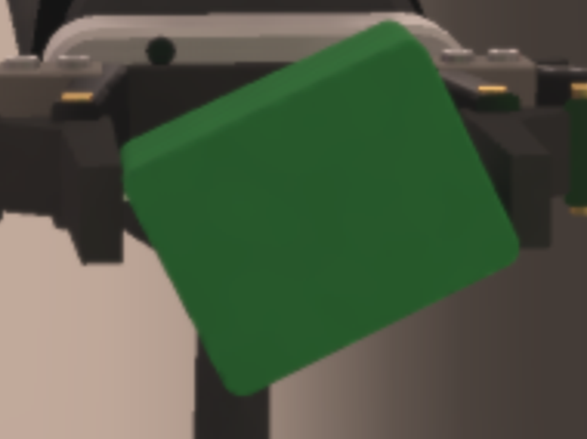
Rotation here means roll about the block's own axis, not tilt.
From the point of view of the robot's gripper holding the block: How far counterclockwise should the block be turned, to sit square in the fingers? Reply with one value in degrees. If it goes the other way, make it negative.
25
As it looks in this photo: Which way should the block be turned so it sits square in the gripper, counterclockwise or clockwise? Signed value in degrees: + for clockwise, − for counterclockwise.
25
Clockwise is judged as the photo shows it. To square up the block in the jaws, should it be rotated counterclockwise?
No
